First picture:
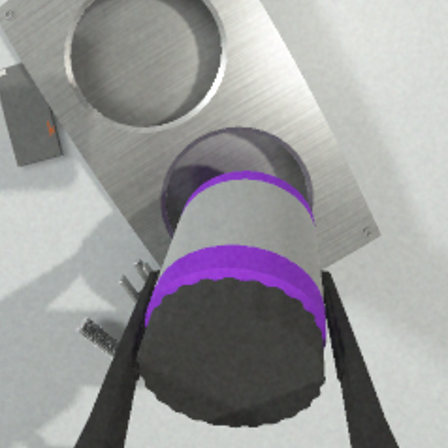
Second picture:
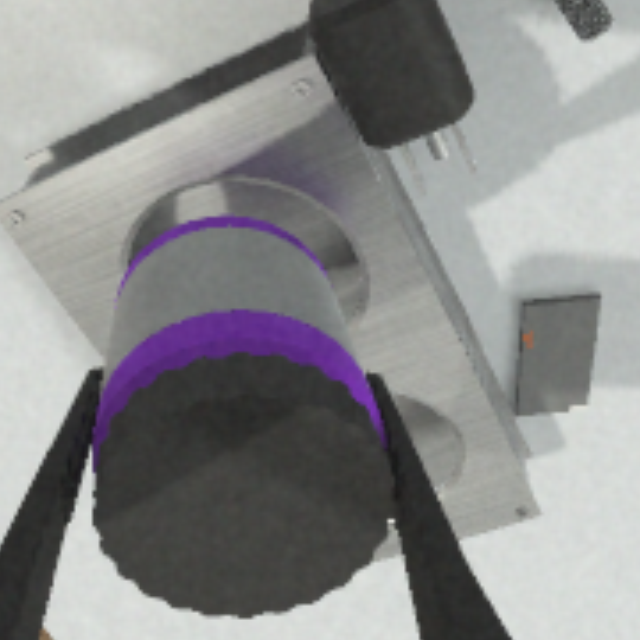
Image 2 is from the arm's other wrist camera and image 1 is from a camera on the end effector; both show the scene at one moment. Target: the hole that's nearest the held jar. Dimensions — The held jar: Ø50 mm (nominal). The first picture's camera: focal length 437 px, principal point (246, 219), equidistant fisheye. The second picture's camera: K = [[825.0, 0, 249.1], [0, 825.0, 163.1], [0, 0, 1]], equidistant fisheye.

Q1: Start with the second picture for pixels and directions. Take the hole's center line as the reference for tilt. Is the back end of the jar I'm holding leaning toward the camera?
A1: Yes.

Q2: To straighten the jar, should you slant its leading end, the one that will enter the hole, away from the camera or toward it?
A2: toward

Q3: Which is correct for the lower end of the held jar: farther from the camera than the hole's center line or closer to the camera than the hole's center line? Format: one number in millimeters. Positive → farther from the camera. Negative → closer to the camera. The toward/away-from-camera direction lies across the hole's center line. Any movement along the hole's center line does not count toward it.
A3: -4.3

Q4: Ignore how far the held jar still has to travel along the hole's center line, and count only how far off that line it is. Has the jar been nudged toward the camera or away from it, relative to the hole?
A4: Toward it
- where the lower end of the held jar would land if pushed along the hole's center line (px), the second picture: (234, 271)
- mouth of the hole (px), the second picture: (242, 287)

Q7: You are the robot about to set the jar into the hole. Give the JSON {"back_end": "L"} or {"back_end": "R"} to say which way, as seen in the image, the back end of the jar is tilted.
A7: {"back_end": "R"}

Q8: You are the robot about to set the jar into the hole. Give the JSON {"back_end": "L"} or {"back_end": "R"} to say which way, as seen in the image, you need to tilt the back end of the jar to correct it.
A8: {"back_end": "L"}
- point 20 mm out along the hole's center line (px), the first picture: (242, 220)
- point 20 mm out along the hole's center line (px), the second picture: (232, 339)
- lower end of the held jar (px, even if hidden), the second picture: (225, 314)
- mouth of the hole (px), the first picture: (238, 203)
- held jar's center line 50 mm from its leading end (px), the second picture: (237, 444)

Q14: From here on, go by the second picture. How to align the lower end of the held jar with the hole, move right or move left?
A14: right
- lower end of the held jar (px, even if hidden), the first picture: (248, 228)
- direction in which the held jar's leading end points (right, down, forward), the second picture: [-0.07, -0.29, 0.95]
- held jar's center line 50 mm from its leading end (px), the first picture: (236, 323)
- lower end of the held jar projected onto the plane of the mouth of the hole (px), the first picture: (243, 214)

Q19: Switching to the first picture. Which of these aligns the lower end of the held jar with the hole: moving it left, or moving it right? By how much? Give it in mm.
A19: left, 0.9 mm
